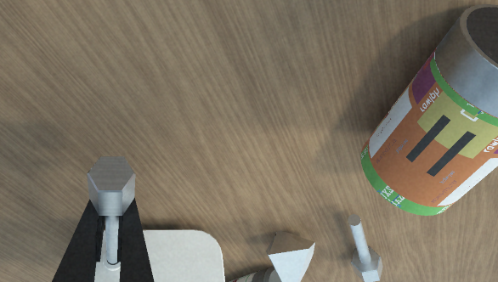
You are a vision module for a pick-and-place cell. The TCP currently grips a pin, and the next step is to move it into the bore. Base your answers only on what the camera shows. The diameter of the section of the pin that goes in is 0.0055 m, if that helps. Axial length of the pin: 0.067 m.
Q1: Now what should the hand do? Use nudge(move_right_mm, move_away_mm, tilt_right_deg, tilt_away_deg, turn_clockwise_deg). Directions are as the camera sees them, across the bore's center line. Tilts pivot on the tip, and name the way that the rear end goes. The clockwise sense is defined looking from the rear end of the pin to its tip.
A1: nudge(0.0, 0.0, 0, 0, 0)

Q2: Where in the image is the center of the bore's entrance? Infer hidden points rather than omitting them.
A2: (113, 258)

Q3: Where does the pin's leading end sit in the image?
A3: (113, 257)

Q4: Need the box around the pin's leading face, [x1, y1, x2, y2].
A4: [106, 250, 119, 263]

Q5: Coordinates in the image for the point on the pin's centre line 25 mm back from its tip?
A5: (112, 230)

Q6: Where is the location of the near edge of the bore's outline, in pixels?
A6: (113, 265)

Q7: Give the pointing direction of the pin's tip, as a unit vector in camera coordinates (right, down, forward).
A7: [-0.10, 0.68, 0.73]

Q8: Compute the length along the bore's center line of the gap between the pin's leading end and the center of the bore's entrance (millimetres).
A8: 1 mm

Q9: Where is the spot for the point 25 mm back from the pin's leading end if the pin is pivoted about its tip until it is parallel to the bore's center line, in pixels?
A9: (112, 230)

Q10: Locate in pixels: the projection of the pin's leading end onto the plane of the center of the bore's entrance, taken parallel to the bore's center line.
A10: (113, 258)
